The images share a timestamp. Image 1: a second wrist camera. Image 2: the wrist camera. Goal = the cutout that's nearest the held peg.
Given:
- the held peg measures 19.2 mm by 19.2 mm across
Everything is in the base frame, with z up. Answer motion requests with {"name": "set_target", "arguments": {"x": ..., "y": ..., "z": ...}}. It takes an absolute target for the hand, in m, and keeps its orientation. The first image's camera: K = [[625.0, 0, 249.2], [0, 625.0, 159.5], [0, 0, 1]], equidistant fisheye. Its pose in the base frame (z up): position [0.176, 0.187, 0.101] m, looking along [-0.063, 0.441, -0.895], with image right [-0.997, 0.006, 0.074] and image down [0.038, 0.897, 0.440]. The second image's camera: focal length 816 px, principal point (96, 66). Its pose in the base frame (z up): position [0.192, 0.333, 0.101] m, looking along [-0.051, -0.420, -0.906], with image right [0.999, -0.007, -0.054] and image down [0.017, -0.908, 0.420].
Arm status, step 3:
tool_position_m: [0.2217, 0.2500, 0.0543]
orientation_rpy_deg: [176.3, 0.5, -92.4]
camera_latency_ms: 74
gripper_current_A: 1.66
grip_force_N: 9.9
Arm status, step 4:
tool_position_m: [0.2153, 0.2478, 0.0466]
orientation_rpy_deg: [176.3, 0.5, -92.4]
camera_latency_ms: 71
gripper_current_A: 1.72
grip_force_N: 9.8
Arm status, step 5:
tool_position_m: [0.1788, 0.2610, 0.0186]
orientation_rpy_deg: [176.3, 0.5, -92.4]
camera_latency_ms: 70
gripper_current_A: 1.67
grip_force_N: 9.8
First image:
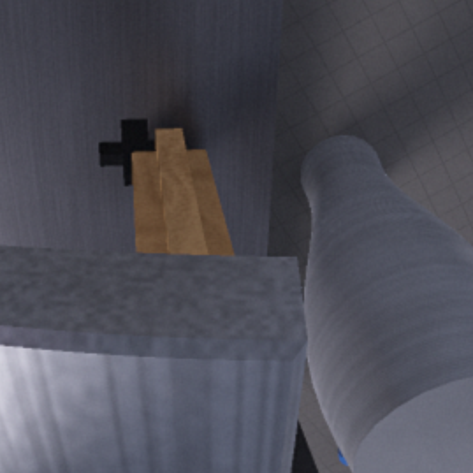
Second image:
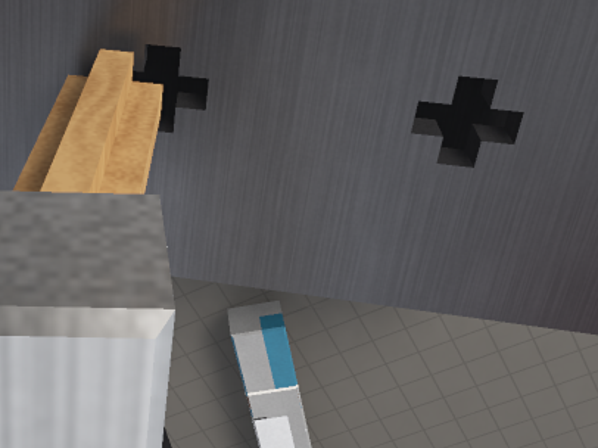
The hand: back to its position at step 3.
{"name": "set_target", "arguments": {"x": 0.2217, "y": 0.2500, "z": 0.0543}}
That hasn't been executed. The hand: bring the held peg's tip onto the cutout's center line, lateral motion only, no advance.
{"name": "set_target", "arguments": {"x": 0.1874, "y": 0.2601, "z": 0.0195}}
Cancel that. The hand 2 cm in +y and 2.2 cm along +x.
{"name": "set_target", "arguments": {"x": 0.2008, "y": 0.2810, "z": 0.0186}}
